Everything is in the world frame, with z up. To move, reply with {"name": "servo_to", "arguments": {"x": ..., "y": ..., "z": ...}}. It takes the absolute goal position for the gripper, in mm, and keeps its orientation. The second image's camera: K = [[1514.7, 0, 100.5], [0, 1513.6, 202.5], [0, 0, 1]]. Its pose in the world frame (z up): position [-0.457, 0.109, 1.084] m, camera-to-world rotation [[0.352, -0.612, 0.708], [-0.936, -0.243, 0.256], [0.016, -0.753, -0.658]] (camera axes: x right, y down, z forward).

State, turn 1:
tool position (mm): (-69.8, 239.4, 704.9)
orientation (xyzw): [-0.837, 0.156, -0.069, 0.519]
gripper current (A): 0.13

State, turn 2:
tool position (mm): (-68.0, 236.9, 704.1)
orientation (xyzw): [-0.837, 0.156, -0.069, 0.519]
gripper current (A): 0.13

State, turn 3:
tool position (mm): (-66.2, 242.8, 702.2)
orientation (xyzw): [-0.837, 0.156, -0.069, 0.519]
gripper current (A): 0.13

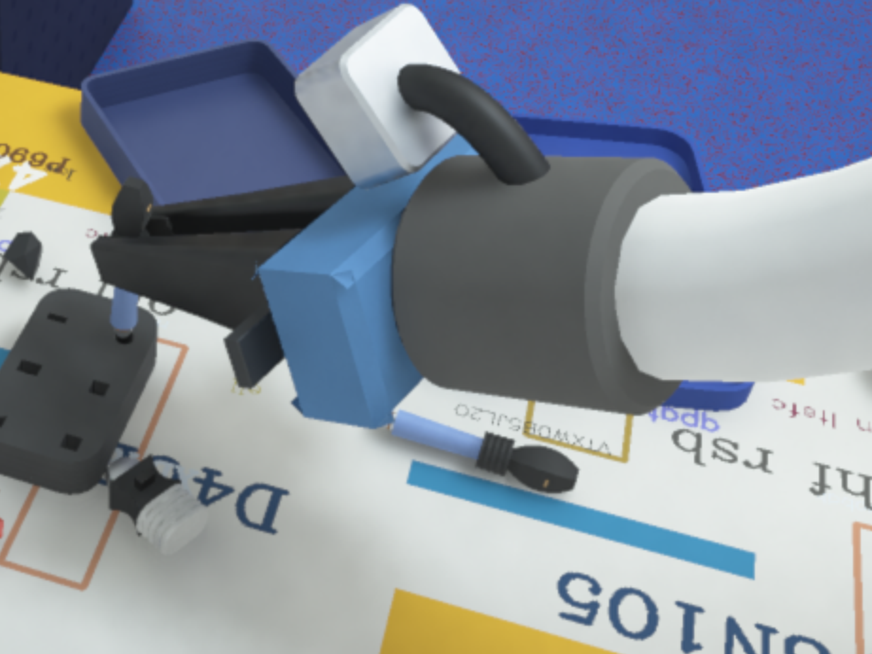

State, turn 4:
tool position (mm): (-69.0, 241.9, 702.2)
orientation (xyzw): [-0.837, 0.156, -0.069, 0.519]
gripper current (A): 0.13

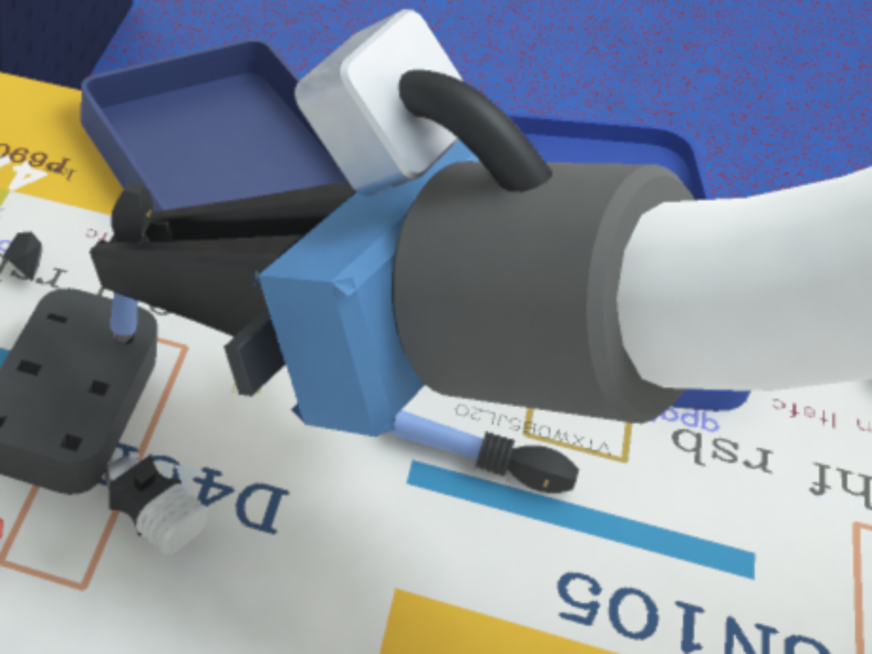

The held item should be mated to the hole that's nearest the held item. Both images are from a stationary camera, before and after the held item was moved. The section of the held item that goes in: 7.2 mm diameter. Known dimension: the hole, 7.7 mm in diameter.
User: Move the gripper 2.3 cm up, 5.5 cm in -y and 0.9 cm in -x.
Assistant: {"name": "servo_to", "arguments": {"x": -78.0, "y": 186.9, "z": 725.2}}
